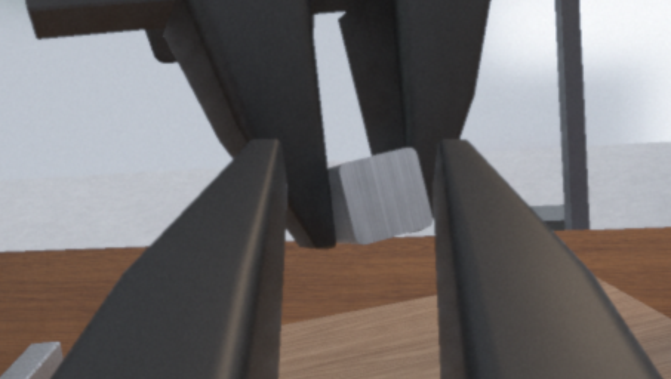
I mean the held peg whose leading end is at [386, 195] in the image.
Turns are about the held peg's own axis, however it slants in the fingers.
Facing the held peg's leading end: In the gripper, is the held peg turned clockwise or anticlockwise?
Anticlockwise

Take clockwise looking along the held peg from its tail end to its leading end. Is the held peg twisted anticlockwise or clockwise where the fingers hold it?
Clockwise
